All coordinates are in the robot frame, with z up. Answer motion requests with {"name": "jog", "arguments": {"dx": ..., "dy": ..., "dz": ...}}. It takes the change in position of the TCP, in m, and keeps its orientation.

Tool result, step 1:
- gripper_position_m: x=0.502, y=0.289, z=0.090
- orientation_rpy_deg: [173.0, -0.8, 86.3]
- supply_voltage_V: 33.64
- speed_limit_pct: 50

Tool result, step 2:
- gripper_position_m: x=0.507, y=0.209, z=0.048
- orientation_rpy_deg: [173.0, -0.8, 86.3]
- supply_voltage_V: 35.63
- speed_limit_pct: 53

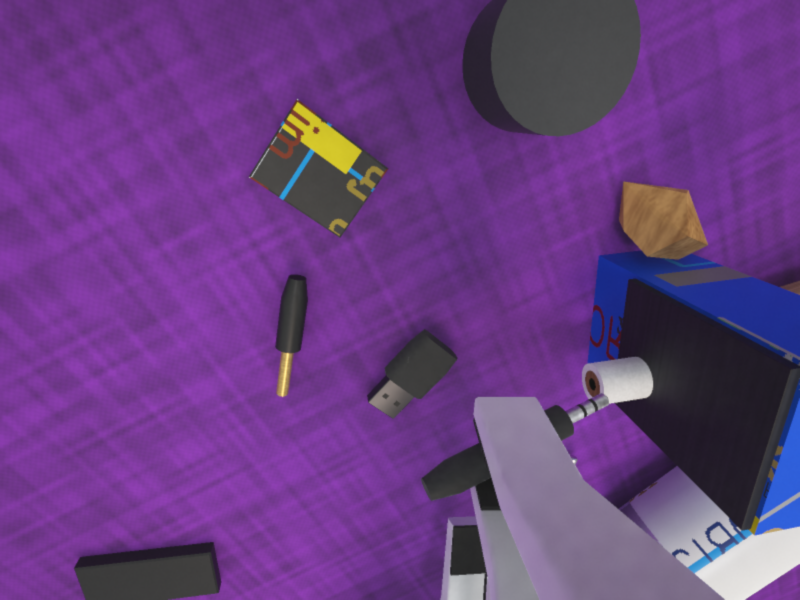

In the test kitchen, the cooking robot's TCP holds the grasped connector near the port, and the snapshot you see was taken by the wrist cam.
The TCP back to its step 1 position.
{"name": "jog", "arguments": {"dx": -0.005, "dy": 0.080, "dz": 0.042}}
